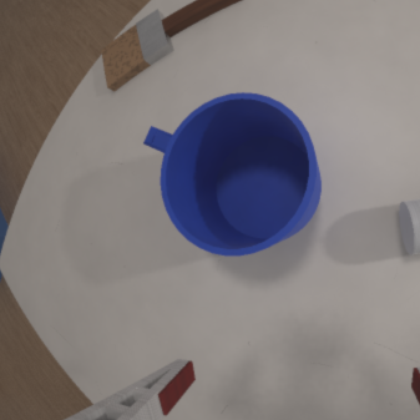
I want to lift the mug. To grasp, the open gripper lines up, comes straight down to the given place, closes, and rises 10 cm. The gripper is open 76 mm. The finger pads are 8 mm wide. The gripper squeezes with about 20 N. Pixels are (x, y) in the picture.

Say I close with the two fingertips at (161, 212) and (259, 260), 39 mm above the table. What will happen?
A finger catches its edge, and pushes it aside.
